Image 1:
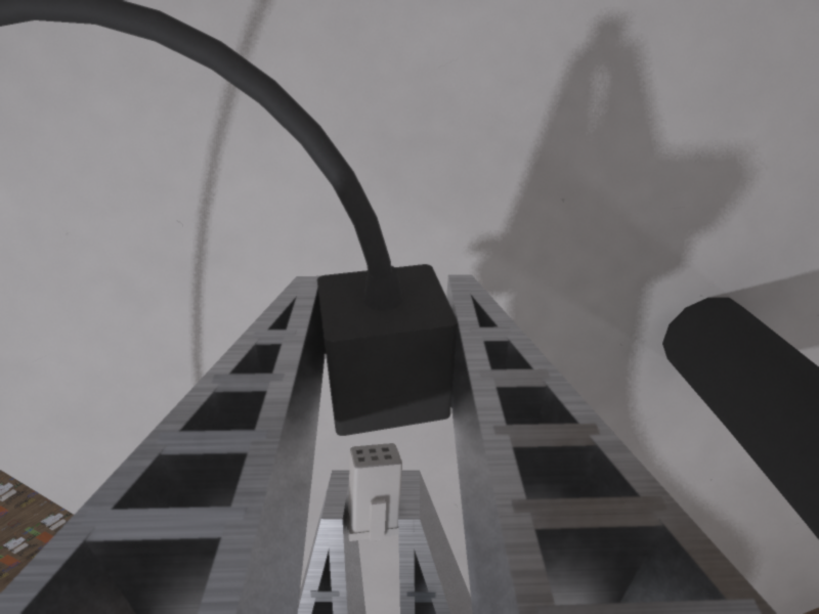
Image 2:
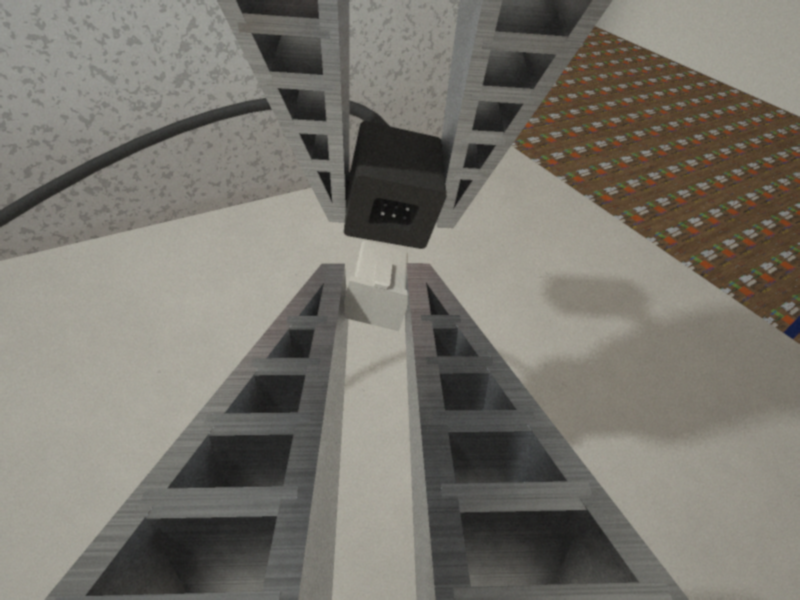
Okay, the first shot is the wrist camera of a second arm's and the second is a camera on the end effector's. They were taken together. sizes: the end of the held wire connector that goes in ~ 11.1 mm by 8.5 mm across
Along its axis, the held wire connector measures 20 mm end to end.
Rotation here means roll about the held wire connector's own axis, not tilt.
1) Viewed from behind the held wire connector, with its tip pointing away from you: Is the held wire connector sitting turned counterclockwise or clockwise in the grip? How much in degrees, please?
Clockwise, 15°
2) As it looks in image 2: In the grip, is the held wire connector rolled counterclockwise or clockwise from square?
Clockwise
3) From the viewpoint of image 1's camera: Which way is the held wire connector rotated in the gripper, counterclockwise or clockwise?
Counterclockwise
